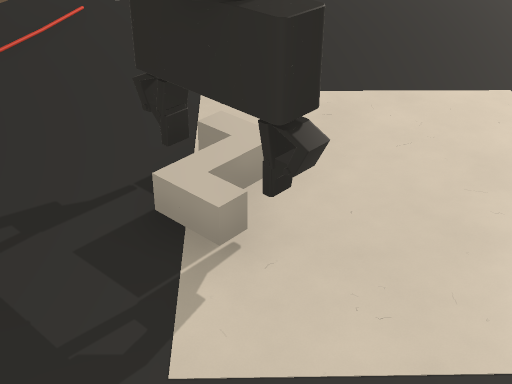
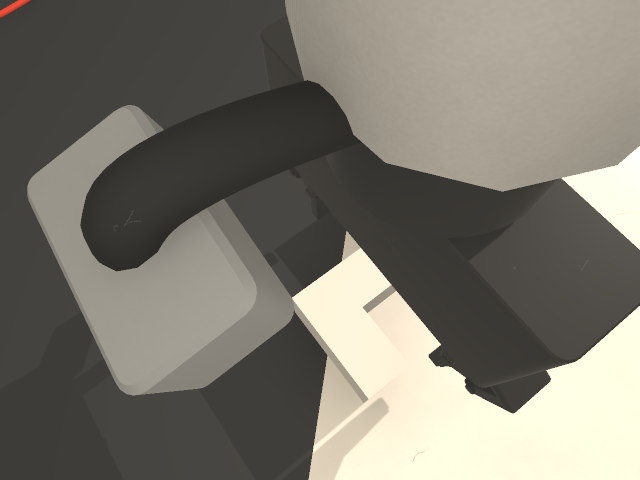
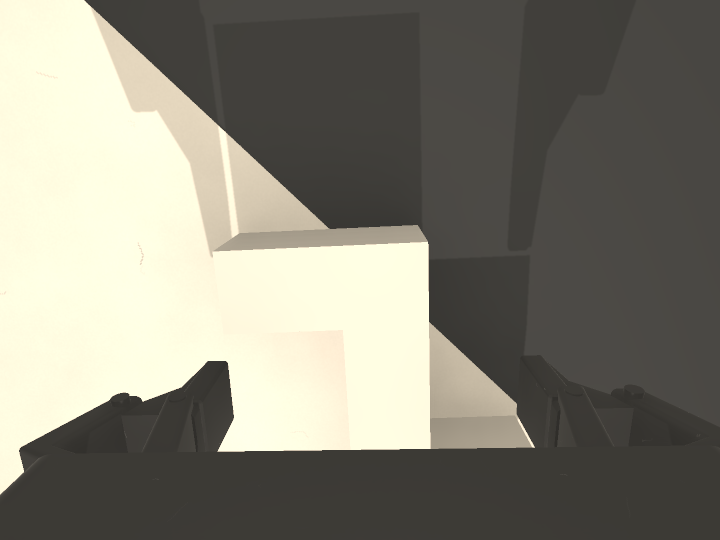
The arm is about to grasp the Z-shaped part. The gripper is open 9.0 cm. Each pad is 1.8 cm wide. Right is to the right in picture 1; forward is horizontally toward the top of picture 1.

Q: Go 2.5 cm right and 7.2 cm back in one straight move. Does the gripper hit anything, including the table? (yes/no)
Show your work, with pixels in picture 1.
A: Path of the gripper's tip: (223, 163) to (260, 223)
Height above the table: 2.2 cm to 2.2 cm
After 3.3 cm, a finger hits the Z-shaped part at (199, 150).
Answer: yes
